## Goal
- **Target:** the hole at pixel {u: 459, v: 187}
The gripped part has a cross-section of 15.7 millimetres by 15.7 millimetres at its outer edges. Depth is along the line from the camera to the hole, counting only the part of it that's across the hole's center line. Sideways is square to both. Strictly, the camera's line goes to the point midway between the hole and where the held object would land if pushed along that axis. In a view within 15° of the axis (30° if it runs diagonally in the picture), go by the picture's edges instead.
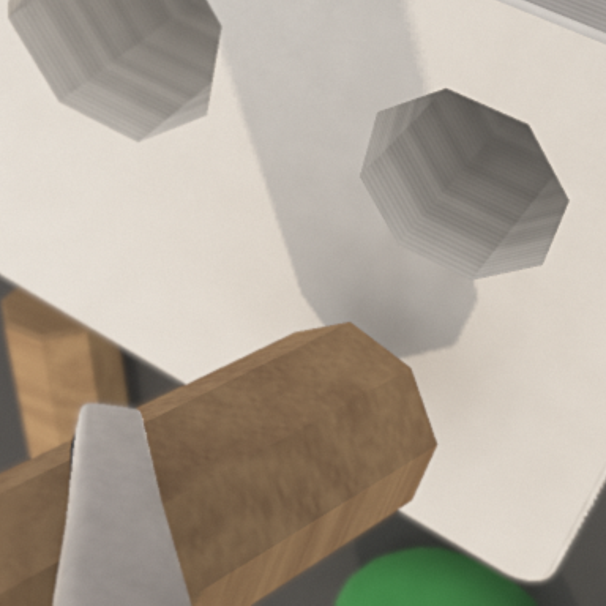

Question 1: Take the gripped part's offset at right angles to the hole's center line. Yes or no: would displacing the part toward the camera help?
Yes
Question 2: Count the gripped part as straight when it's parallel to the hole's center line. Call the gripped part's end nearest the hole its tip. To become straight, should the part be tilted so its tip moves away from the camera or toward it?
It should be tilted so its tip moves toward the camera.
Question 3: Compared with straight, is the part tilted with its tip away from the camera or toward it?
It's tilted with its tip away from the camera.
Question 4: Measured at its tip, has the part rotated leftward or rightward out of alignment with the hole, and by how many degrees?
Rightward, 15°
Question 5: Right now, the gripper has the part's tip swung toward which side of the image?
Right
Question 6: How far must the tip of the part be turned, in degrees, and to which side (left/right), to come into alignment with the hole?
15 degrees, left
